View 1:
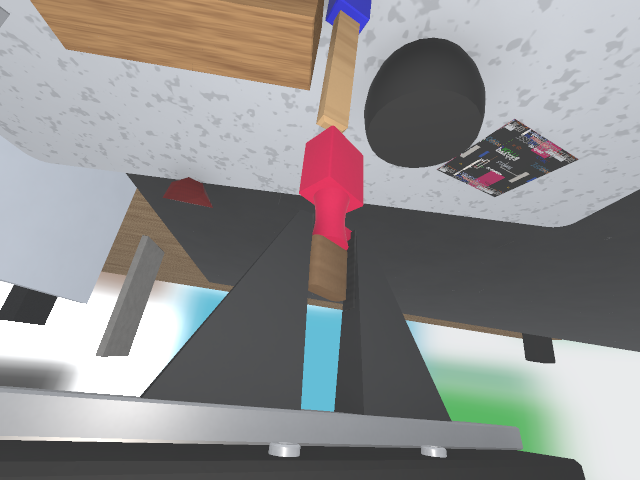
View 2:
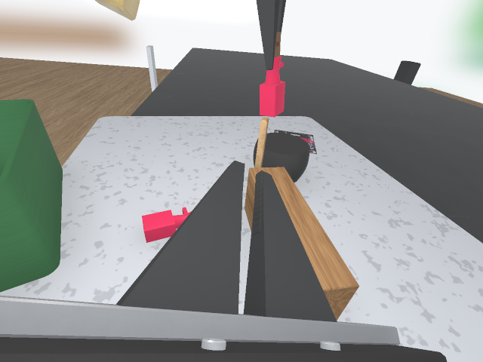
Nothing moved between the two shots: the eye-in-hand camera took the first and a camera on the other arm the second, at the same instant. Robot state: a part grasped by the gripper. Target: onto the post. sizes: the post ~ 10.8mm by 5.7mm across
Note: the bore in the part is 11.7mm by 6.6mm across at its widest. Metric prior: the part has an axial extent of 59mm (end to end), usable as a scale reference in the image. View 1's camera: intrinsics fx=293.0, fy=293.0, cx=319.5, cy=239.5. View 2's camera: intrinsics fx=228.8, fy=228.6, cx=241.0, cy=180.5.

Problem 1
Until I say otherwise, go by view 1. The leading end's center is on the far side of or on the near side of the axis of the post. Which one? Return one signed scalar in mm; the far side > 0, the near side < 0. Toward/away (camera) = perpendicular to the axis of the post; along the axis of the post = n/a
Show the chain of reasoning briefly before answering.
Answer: View 1: leading end at (335, 149), post at (331, 128)
View 2: leading end at (271, 113), post at (265, 118)
Let g be the gap along the axis, d the offset away from view 1's camera, and s the offset to the right in view 1
s ≈ 2.5 mm
In view 1 it looks 7.5 mm out along the axis: 0.73 g + 0.69 d - 0.01 s = 7.5
In view 2 it looks 5.2 mm across the axis (right is positive): 0.94 d - 0.34 s = 5.2
Solving: g = 4.2 mm, d = 6.4 mm
Final answer: 6.4
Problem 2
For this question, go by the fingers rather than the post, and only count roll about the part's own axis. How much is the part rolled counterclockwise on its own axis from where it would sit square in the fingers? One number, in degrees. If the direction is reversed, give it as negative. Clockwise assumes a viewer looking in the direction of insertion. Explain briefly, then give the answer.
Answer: Across its leading end, its midline runs from (321, 157) to (349, 140)
Square in the fingers, that would run from (325, 160) to (345, 137)
So it's rolled about 18° clockwise
Final answer: -18
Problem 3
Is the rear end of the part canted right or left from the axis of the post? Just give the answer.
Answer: right
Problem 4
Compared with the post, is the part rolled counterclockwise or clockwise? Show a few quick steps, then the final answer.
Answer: Across its leading end, its midline runs from (321, 157) to (349, 140)
Matched to the post, that would run from (325, 160) to (345, 137)
So it's rolled about 18° clockwise
Final answer: clockwise
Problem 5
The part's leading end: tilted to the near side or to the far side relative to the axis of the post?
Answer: far side
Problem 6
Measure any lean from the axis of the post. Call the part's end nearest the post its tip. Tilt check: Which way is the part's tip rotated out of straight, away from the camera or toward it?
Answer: The tip is rotated 7° away from the camera.
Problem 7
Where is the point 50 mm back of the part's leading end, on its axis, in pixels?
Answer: (327, 264)
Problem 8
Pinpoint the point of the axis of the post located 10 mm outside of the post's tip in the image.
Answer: (328, 149)
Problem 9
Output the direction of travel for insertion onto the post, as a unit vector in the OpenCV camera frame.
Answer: [0.13, -0.92, 0.38]
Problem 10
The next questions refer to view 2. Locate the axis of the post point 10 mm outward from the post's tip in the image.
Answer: (266, 107)
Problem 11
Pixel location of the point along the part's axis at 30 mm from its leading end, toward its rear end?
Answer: (272, 75)
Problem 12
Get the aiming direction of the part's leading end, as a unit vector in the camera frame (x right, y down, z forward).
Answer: [0.05, 0.83, 0.55]
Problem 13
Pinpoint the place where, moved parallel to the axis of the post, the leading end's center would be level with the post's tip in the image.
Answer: (271, 117)
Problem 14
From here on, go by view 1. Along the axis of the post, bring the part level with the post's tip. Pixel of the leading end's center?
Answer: (336, 141)
